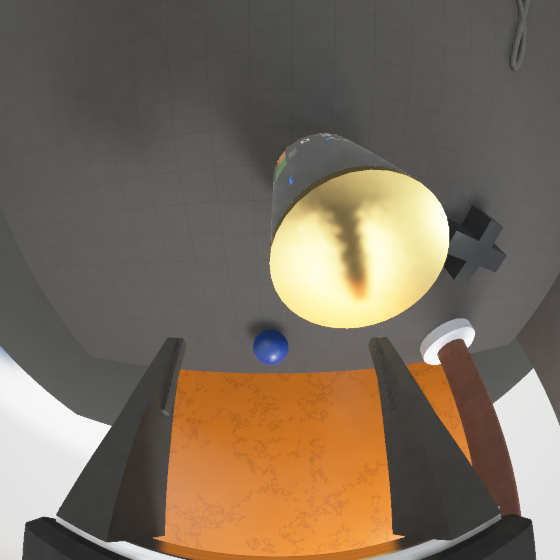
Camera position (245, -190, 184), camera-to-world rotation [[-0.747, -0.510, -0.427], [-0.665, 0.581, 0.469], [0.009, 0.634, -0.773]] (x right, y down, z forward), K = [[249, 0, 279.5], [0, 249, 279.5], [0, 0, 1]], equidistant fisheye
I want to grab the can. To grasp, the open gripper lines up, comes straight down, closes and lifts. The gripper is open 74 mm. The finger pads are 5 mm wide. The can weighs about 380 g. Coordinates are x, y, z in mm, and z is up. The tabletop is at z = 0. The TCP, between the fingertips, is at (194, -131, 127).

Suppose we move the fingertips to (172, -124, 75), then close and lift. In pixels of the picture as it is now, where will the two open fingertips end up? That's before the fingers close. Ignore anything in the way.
(234, 292) and (356, 291)

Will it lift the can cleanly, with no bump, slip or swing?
No
